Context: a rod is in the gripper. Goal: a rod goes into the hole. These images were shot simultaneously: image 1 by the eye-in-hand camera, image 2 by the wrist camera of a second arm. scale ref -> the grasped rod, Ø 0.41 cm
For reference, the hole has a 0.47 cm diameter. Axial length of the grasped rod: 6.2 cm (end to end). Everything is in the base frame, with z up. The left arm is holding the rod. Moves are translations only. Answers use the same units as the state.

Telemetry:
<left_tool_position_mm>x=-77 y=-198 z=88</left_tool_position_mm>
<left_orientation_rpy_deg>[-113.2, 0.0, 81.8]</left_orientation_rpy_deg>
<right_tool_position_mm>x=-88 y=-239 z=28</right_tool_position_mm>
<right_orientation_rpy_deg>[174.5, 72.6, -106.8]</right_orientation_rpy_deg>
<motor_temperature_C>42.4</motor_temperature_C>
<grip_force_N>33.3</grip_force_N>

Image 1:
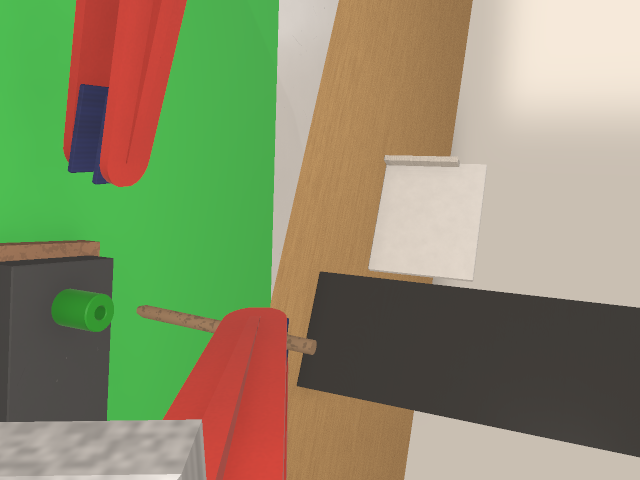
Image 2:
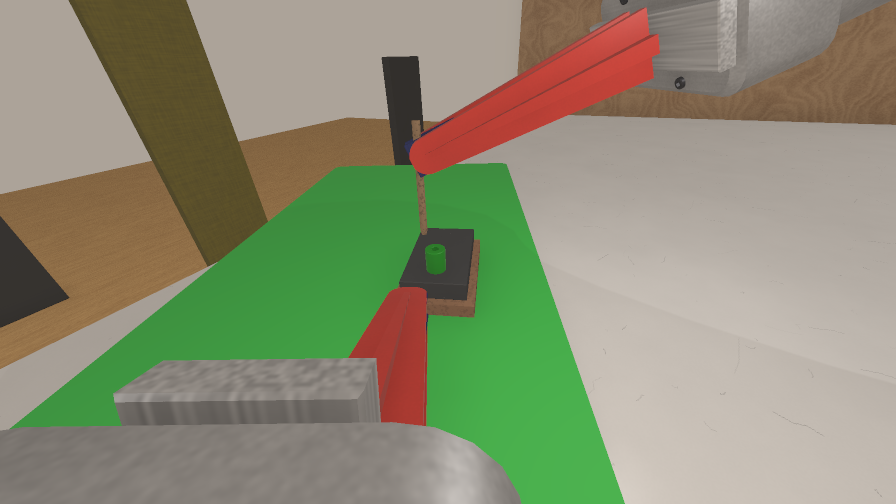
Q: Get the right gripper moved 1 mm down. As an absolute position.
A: x=-88 y=-239 z=27

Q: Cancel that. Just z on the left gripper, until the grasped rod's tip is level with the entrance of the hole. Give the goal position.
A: x=-77 y=-198 z=77
